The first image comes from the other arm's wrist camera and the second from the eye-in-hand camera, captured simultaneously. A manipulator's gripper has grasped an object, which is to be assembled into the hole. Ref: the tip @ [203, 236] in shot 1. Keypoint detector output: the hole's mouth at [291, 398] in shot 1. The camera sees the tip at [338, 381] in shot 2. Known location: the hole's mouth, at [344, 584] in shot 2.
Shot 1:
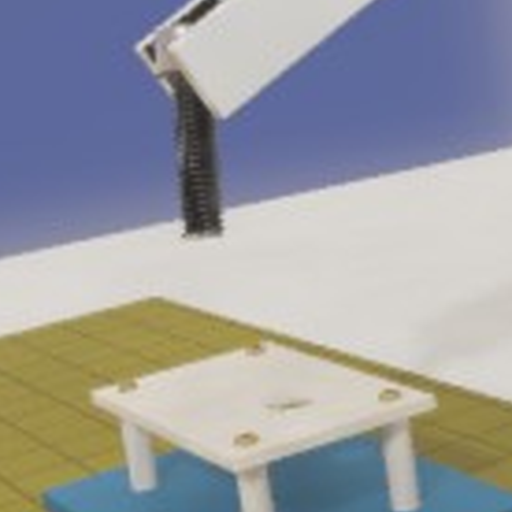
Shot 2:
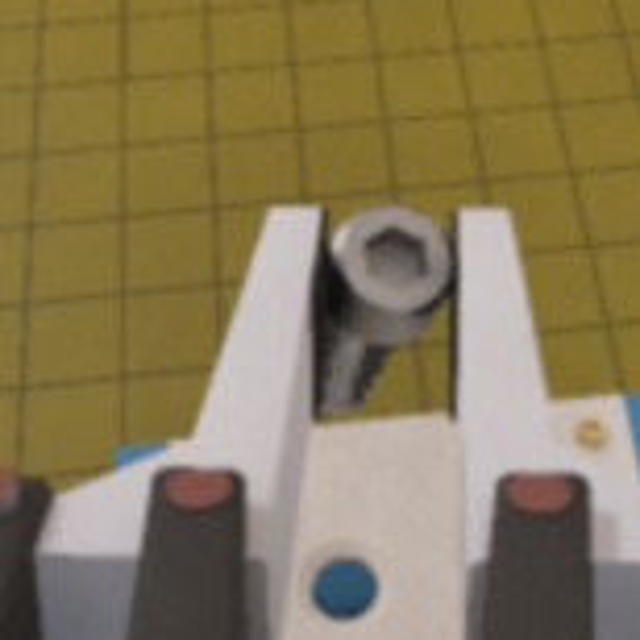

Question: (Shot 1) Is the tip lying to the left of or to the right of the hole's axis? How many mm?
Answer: Left, 10.6 mm
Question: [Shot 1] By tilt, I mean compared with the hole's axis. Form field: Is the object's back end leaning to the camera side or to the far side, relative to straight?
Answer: The back end leans 14.0° to the far side.
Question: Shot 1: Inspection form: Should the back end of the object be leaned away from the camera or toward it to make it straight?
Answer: The back end should be leaned 14.0° toward the camera.
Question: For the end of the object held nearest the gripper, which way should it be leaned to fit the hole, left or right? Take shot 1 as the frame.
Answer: left
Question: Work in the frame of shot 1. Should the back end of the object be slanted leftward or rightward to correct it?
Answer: It should be slanted leftward.
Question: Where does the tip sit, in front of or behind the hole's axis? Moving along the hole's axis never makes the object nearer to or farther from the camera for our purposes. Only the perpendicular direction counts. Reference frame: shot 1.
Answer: In front
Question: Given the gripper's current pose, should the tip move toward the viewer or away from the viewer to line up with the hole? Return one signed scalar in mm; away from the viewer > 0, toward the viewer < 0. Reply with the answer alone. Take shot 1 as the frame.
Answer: 3.5
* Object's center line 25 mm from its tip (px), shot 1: [193, 92]
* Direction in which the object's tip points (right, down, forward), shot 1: [0.07, 1.00, -0.04]
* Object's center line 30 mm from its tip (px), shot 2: [385, 280]
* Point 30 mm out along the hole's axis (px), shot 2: [335, 477]
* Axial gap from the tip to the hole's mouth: 31.9 mm
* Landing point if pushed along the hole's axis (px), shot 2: [347, 502]
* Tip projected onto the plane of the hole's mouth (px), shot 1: [233, 413]
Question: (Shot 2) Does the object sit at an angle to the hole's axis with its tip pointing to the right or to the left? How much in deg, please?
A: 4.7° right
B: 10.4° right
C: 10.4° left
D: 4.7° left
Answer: C
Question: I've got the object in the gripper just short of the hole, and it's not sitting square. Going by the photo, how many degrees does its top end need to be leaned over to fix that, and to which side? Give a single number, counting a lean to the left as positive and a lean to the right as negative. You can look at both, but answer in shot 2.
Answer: 10.4°
